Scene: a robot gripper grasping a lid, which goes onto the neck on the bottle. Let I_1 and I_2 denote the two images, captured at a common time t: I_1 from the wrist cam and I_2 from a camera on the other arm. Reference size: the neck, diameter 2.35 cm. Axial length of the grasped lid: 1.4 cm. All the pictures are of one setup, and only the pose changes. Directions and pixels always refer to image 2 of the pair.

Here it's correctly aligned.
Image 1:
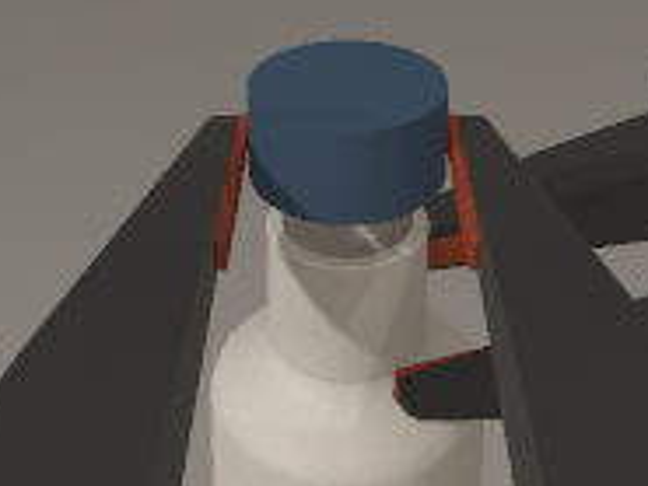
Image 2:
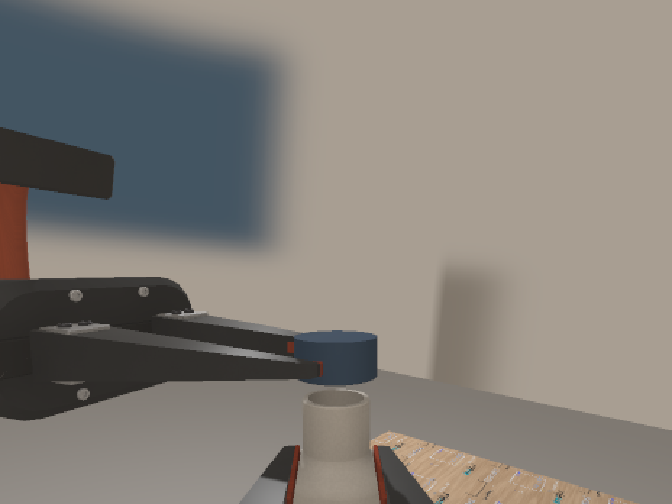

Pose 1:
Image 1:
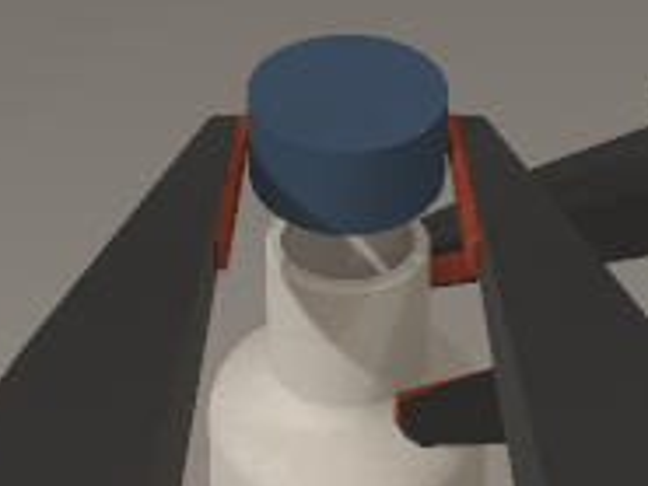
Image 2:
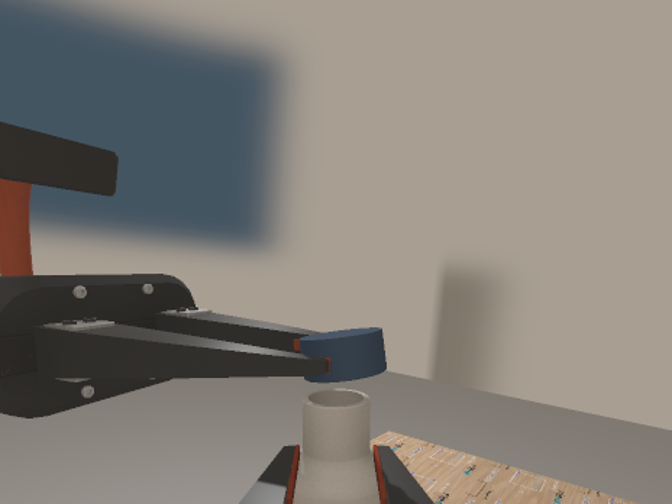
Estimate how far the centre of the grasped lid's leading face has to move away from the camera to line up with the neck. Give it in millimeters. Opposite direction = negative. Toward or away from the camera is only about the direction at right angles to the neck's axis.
+2
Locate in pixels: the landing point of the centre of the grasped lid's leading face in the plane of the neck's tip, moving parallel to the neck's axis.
(345, 398)
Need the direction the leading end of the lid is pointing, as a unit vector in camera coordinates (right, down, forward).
[0.13, 0.99, 0.07]
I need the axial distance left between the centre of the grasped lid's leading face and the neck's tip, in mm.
9 mm

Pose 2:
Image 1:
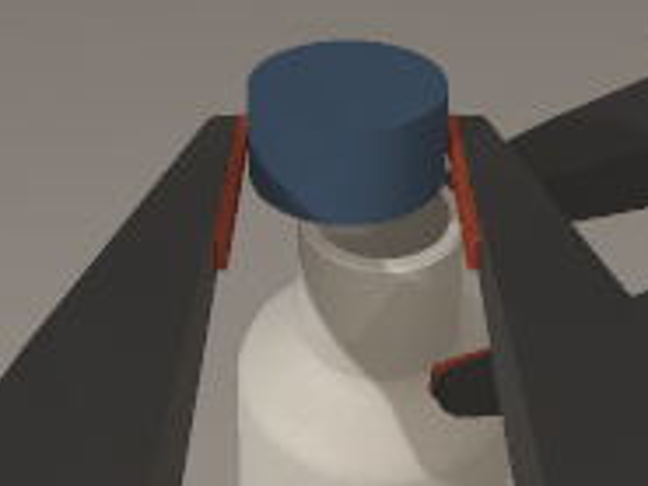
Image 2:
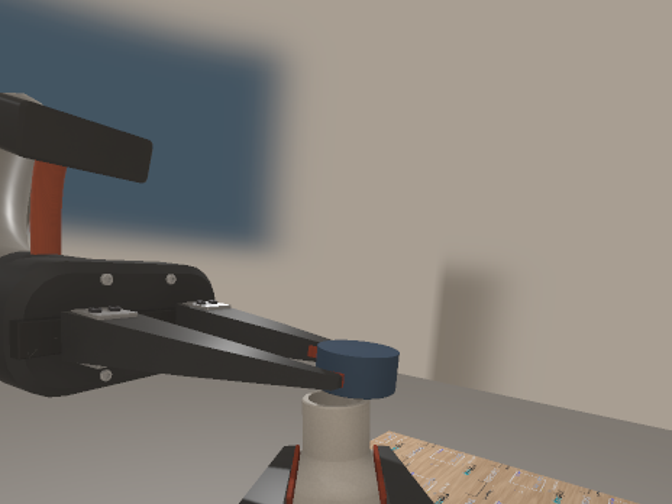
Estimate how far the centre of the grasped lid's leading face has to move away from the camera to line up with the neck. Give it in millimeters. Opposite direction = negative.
-2
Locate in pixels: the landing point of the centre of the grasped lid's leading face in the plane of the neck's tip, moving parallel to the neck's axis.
(354, 395)
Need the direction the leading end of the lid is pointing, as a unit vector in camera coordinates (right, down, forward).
[-0.09, 0.98, 0.15]
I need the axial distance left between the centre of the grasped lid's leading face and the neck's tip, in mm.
3 mm

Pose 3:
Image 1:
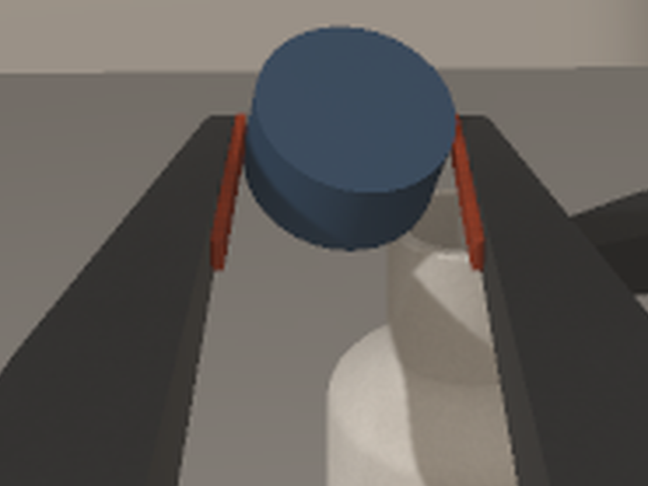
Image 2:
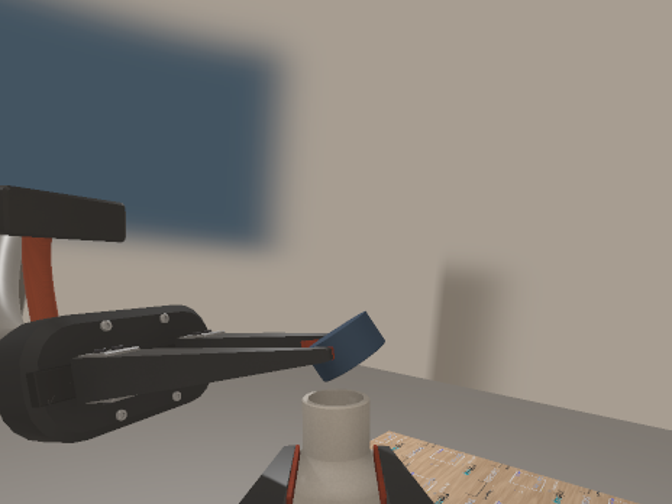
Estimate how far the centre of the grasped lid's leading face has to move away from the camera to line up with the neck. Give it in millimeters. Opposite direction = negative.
-18
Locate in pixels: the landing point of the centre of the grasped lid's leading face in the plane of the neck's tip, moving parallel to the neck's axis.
(354, 384)
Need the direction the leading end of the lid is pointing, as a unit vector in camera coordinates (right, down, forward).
[0.55, 0.83, 0.04]
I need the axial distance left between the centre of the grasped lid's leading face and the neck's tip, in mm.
9 mm
